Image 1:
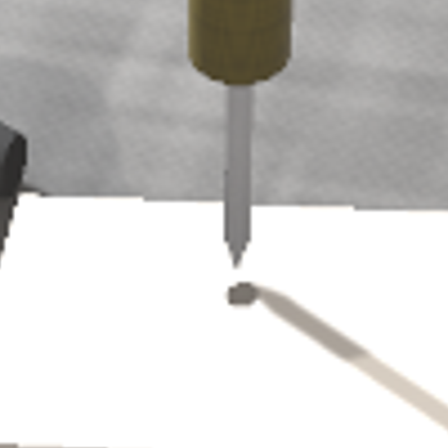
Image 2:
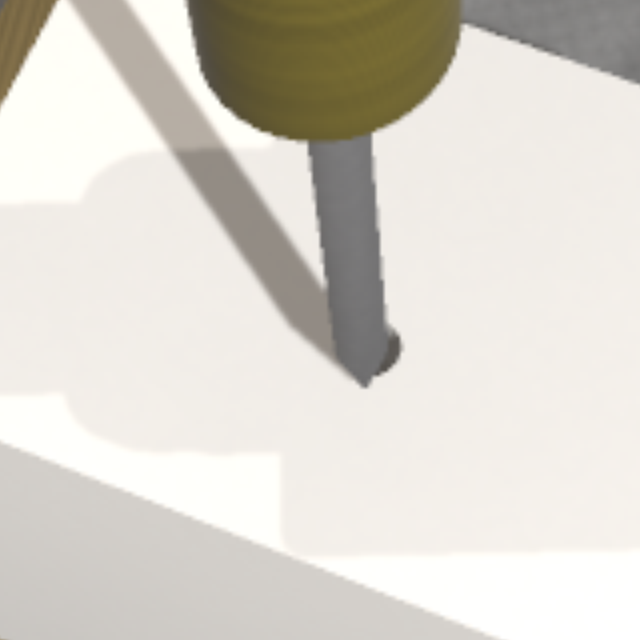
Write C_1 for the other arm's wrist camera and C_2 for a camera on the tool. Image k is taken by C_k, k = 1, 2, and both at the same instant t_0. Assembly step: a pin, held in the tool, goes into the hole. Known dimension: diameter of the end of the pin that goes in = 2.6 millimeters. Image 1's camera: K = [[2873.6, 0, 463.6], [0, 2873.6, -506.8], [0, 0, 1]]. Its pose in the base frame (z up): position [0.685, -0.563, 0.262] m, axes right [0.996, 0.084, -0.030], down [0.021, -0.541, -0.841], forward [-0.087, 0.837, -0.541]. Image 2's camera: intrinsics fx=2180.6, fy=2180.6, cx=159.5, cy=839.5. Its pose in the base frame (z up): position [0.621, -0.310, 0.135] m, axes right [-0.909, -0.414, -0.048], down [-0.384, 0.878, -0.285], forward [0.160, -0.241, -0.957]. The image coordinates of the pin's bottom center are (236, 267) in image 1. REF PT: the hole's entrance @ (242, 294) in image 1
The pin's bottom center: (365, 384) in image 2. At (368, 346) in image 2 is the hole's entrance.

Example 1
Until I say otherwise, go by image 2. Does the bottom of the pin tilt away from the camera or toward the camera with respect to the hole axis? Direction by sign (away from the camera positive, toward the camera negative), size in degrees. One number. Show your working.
Bottom at (365, 384)
20 mm back along its center line: (341, 160)
If it were straight, that would be at (385, 151)
The difference has a component of 10.9 px toward the camera
At about 20.9 px/mm, that's 10.9 / 20.9 = 0.5 mm
Its top leans asin(0.5 / 20) = 1° that way, so its bottom points away from the camera
Answer: 1

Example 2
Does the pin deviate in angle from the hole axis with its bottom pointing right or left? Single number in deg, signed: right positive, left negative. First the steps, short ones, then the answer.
Bottom at (365, 384)
20 mm back along its center line: (341, 160)
If it were straight, that would be at (385, 151)
The difference has a component of 42.9 px left
At about 24.06 px/mm, that's 42.9 / 24.06 = 1.8 mm
Its top leans asin(1.8 / 20) = 5° that way, so its bottom points right
Answer: 5

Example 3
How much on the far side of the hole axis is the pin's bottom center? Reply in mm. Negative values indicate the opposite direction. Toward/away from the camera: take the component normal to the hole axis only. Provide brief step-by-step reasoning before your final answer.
Image 2: bottom at (365, 384), hole at (368, 346)
Image 1: bottom at (236, 267), hole at (242, 294)
Let g be the gap along the axis, d the offset away from image 2's camera, and s the offset to the right in image 2
s ≈ 0.0 mm
In image 2 it looks -1.9 mm out along the axis: 0.49 g + 0.87 d = -1.9
In image 1 it looks 2.8 mm out along the axis: 0.67 g - 0.74 d - 0.07 s = 2.8
Solving: g = 1.1 mm, d = -2.8 mm
Answer: -2.8
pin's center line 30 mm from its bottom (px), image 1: (240, 43)
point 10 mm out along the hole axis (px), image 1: (235, 226)
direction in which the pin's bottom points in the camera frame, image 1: [-0.05, 0.86, 0.50]
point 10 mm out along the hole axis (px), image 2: (377, 239)
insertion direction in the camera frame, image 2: [0.05, 0.29, 0.96]
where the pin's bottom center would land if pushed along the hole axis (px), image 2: (364, 395)
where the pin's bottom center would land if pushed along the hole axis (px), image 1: (237, 274)
